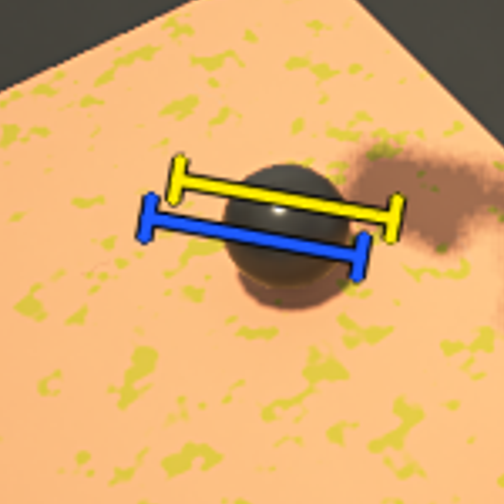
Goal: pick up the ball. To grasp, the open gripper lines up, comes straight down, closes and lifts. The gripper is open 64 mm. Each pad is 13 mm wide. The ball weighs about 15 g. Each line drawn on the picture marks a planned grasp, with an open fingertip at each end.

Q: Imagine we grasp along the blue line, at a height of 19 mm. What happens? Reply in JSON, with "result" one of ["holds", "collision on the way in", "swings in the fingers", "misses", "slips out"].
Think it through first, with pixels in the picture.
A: Open fingertips: [148, 217] and [360, 256]
Way in: clear.
The fingers overlap it by 16 mm from their tips.
Width at the pads: 35 mm
Once gripped, the pads press on it about 10° from head-on.
Weight: about 15 g
Center of mass: [286, 226], 7 mm horizontally from the middle of where it's gripped
The pads can hold that.
Answer: {"result": "holds"}
